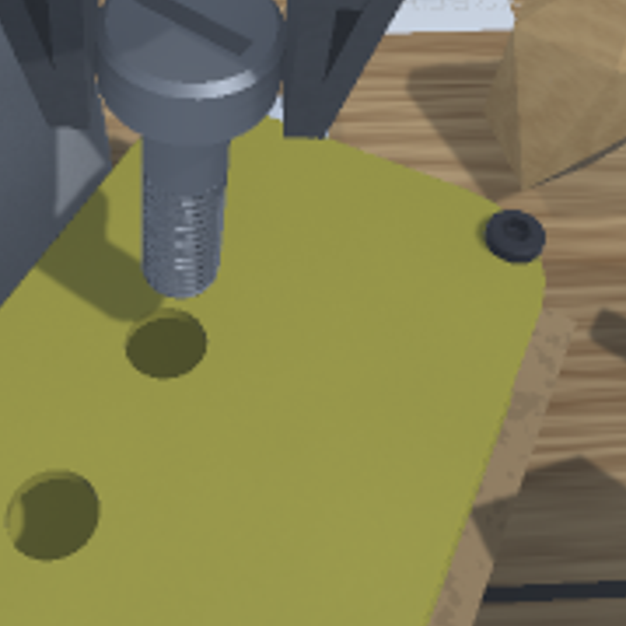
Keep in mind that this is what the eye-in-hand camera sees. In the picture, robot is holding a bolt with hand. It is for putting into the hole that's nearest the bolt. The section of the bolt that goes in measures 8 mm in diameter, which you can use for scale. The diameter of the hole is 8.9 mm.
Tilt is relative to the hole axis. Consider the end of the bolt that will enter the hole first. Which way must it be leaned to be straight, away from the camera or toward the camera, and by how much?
Toward the camera, 4°
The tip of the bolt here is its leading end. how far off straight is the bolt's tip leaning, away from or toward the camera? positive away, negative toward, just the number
+4°
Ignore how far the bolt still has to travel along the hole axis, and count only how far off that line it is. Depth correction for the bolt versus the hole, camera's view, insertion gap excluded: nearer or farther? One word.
nearer
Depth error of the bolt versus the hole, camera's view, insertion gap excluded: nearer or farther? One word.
farther
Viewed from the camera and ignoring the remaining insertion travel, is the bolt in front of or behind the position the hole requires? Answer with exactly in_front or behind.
behind
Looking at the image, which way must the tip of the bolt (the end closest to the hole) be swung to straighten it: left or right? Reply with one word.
right
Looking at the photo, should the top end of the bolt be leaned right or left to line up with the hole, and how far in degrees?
Left, 3°
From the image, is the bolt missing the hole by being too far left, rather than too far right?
No
